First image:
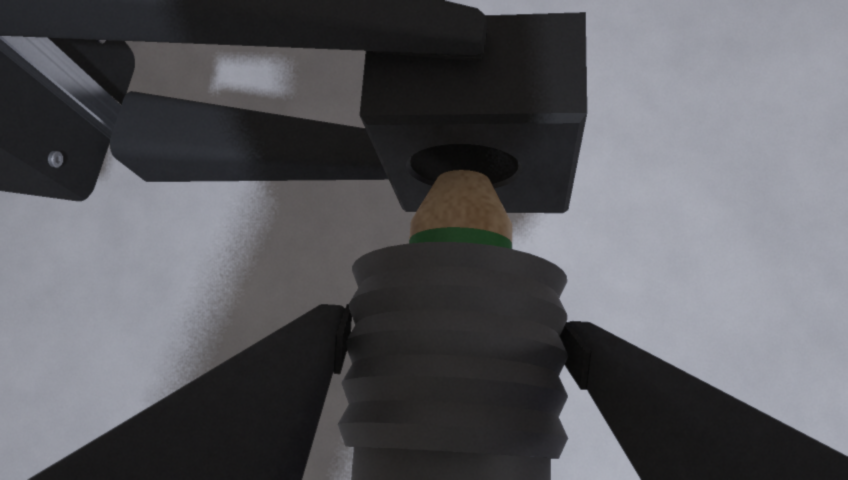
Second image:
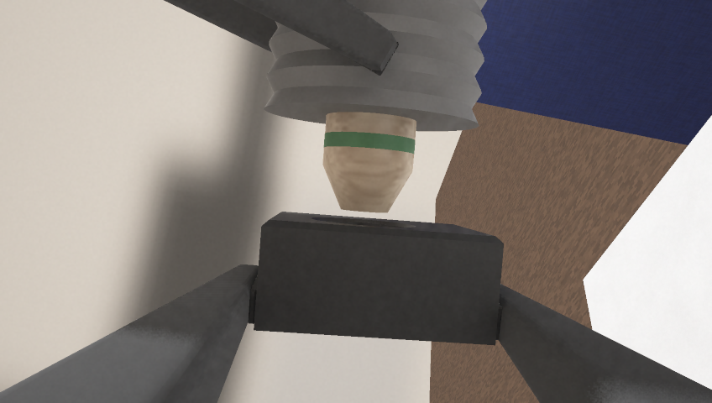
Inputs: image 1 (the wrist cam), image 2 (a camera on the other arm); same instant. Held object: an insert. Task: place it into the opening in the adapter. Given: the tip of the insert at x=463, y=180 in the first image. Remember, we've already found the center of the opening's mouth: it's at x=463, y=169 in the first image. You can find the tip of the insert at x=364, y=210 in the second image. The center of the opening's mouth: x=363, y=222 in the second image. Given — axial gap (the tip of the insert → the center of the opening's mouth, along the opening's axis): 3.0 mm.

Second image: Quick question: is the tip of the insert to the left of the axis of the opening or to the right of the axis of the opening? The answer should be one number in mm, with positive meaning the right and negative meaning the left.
0
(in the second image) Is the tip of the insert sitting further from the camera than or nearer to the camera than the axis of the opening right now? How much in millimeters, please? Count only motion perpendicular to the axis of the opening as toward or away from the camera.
0 mm
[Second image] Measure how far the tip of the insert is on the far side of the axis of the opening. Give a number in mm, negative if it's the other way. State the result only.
0
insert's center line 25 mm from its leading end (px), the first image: x=459, y=279
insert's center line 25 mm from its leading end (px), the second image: x=371, y=119
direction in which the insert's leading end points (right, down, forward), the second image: [-0.08, 1.00, 0.02]
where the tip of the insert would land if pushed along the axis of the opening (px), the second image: x=363, y=222
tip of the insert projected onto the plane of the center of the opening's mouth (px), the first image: x=463, y=169
